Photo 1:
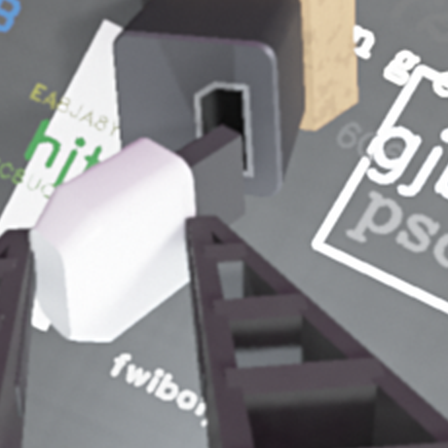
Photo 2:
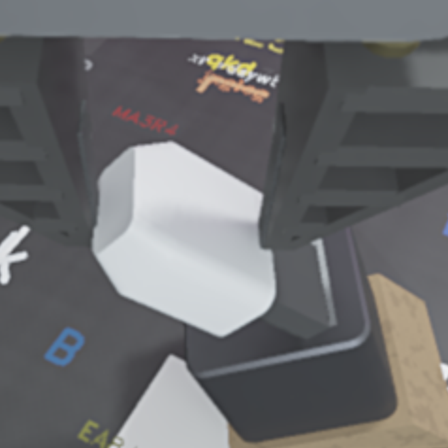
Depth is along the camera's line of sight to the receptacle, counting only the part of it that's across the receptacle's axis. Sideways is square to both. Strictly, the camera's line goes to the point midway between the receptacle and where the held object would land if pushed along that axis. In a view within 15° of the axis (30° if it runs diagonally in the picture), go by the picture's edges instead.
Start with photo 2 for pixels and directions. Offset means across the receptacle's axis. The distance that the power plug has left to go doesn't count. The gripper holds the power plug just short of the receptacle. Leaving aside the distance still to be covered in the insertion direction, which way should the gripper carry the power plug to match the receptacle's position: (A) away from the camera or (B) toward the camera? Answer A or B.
A
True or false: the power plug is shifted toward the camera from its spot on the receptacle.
True
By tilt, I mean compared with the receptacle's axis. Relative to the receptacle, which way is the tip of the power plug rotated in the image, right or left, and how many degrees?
Right, 28 degrees
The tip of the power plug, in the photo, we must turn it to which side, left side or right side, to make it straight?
left
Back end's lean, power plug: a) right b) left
b
